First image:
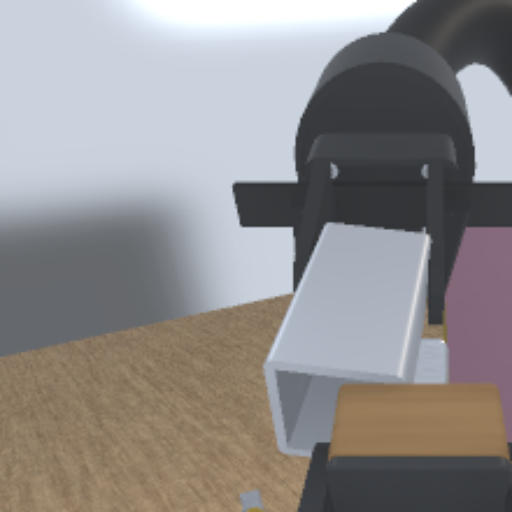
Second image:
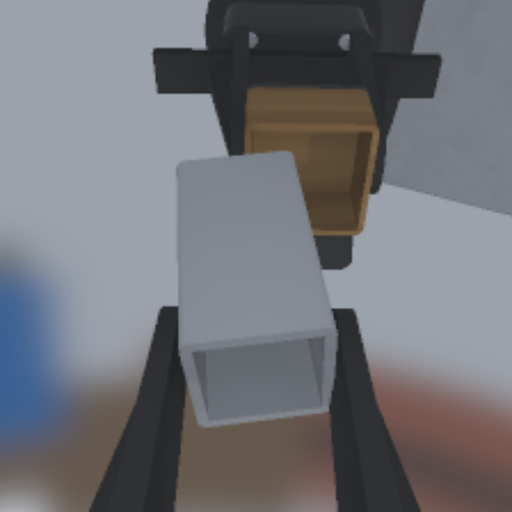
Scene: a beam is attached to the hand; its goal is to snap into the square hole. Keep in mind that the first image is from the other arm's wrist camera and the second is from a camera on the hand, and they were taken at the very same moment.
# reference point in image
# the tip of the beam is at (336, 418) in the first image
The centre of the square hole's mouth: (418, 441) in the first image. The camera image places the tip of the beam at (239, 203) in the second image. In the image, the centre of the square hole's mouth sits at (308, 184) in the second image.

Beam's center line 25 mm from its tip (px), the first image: (356, 349)
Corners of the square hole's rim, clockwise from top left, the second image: (251, 129), (373, 132), (357, 230), (251, 229)
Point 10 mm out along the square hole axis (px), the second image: (310, 205)
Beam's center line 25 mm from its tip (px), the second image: (247, 267)
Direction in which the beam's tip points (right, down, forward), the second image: [-0.12, -0.75, 0.65]
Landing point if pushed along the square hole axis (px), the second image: (239, 198)
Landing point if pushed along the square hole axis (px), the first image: (335, 426)

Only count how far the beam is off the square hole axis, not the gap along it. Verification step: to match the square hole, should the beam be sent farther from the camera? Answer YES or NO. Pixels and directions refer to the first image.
YES

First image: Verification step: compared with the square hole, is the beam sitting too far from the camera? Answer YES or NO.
NO

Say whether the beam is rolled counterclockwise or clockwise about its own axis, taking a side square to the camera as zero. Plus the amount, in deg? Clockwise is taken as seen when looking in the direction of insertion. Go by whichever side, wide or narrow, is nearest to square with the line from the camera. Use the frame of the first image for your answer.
13 deg clockwise

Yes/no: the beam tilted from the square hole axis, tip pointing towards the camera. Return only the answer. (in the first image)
No

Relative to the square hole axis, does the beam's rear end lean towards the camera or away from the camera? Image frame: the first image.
Towards

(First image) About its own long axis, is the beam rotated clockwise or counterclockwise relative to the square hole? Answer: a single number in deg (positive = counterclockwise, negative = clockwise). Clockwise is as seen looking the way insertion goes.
4

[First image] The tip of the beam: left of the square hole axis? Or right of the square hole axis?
Left

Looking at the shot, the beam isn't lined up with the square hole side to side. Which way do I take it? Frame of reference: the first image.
Right
